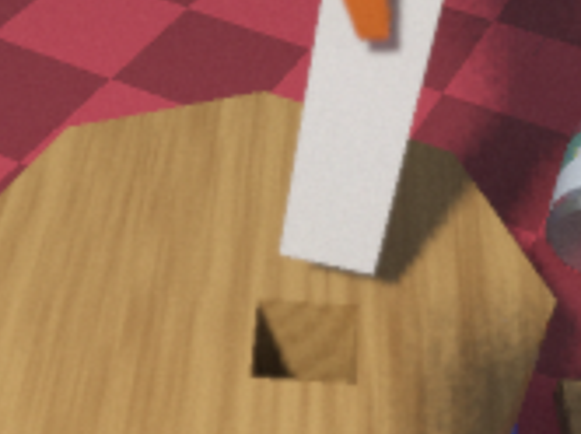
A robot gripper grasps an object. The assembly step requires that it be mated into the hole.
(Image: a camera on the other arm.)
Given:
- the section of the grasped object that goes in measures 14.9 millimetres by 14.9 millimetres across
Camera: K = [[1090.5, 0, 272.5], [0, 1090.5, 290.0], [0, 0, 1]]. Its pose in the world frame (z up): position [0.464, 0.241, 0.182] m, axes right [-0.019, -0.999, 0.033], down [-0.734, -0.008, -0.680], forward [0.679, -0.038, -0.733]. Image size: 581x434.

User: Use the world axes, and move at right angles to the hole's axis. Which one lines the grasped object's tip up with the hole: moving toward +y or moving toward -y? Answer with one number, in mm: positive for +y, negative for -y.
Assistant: 4
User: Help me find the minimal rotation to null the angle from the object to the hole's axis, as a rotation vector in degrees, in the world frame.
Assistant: [-5, -3, 0]
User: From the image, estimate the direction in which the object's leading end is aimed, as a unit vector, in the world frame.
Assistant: [-0.05, 0.09, -1.00]
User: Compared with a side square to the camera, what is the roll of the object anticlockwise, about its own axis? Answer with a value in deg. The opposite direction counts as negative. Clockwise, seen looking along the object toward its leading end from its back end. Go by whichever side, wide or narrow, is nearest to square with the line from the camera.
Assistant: -1
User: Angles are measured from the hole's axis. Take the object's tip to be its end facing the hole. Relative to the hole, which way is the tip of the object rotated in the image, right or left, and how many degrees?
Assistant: Left, 5 degrees
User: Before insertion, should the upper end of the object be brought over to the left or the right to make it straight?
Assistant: left
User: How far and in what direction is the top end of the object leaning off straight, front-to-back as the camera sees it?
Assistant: 3° away from the camera
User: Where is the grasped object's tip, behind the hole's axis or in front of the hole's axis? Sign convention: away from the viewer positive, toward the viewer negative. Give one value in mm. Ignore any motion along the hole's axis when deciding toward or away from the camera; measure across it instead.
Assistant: 11
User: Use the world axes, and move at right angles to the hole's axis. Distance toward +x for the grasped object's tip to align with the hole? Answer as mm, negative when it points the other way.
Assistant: -11
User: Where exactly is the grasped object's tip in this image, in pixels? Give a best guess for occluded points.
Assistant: (332, 238)
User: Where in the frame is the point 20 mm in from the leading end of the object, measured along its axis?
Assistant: (353, 138)
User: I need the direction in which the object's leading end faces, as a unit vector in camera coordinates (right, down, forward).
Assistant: [-0.12, 0.71, 0.69]
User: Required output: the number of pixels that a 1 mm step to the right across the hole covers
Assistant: 6.1
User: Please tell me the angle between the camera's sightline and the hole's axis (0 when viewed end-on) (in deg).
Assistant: 40
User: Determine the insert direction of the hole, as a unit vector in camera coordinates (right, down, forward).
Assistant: [-0.03, 0.68, 0.73]
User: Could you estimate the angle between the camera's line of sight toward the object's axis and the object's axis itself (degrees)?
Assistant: 49
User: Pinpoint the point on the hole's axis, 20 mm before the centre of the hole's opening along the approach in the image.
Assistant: (312, 253)
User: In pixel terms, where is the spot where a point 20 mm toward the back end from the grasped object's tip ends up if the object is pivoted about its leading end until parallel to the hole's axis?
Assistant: (342, 142)
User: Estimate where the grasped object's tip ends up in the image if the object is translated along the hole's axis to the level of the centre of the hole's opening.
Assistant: (326, 292)
